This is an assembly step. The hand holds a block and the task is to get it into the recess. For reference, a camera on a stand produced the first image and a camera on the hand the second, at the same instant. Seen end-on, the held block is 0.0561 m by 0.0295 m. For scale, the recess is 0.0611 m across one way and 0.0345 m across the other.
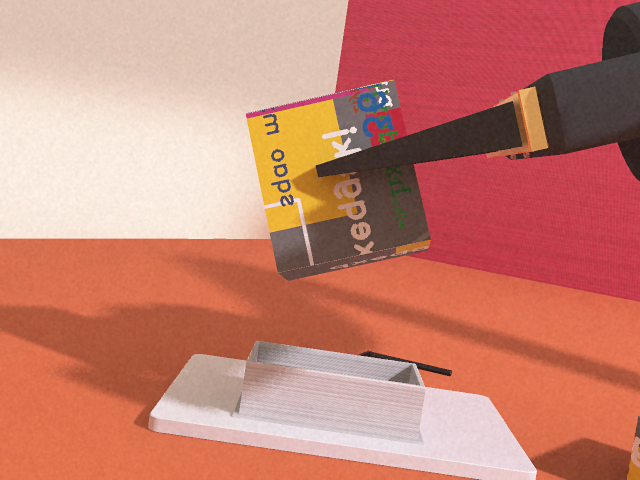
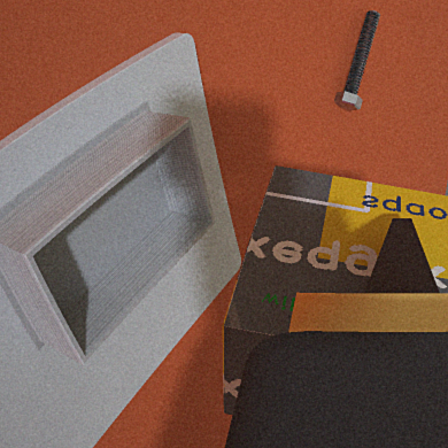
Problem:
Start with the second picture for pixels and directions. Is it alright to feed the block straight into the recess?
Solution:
No. Tilt the block's back end 6° toward the bottom of the picture and 23° toward the viewer, pivoting on its leading end. Twist it 4° anticlockwise, as seen from its back end. Shift the block 2 mm toward the top of the picture. Then push it straight in.
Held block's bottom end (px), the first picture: [355, 261]
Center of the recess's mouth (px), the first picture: [335, 362]
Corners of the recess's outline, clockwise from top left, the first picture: [259, 341], [412, 364], [420, 385], [251, 360]
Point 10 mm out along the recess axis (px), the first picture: [339, 336]
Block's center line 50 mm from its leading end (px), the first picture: [328, 134]
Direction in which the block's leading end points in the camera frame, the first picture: [0.20, 0.97, -0.15]
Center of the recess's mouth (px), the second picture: [135, 236]
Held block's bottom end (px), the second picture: [249, 280]
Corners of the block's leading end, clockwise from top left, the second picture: [274, 165], [266, 251], [223, 413], [222, 325]
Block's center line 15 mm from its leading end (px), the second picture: [311, 291]
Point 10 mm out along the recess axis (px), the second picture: [162, 245]
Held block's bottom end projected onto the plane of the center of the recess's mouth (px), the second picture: [132, 242]
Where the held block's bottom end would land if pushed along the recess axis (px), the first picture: [340, 362]
